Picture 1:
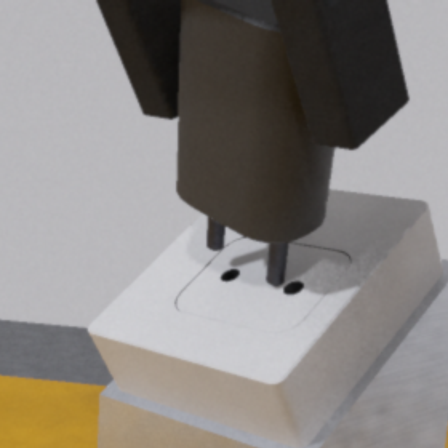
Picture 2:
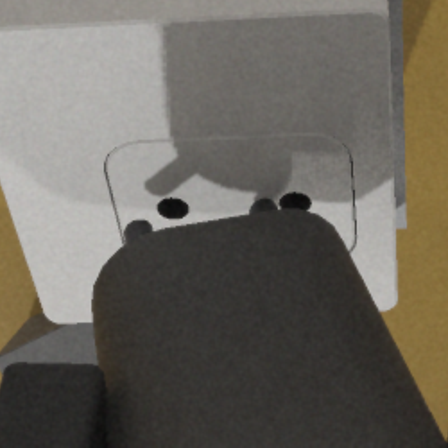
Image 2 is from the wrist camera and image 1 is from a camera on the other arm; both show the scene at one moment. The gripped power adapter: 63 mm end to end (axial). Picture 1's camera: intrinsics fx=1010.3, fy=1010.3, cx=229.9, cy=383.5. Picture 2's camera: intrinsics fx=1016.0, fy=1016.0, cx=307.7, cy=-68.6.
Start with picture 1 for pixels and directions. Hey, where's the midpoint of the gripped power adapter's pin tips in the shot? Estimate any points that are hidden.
x=244, y=264

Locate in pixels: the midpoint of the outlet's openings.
x=261, y=281

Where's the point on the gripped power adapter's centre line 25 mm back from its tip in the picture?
x=252, y=169

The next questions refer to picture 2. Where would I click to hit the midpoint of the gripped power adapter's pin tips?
x=201, y=219

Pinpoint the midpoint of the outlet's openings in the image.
x=234, y=206

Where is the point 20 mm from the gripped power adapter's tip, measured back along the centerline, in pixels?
x=227, y=305

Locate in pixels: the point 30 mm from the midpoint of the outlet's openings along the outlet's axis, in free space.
x=219, y=385

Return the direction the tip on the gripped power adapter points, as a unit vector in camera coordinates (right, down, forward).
[-0.27, -0.32, 0.91]

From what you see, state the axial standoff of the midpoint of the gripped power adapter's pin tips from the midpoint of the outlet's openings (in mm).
3 mm

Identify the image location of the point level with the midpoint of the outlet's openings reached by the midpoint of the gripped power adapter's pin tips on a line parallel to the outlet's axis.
x=203, y=202

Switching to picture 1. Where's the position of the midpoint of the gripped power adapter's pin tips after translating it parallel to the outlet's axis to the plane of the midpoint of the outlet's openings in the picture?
x=248, y=275

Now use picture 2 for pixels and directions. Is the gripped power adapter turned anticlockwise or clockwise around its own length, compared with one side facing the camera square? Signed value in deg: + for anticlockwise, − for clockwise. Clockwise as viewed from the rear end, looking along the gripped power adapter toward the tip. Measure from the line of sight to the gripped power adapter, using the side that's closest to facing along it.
-12

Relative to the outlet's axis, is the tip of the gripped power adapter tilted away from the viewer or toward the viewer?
Away

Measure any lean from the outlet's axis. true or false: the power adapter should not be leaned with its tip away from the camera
true

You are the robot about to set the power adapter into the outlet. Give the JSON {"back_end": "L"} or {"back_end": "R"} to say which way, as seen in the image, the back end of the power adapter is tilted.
{"back_end": "R"}

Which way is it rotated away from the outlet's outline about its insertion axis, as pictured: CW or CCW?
CW

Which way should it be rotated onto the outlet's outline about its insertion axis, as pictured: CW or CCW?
CCW

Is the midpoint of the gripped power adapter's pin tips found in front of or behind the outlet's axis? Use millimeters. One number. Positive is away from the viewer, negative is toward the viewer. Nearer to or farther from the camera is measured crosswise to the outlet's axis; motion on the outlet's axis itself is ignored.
0

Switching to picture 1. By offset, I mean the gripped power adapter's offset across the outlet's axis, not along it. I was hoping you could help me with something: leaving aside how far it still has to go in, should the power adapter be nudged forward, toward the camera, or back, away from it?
forward
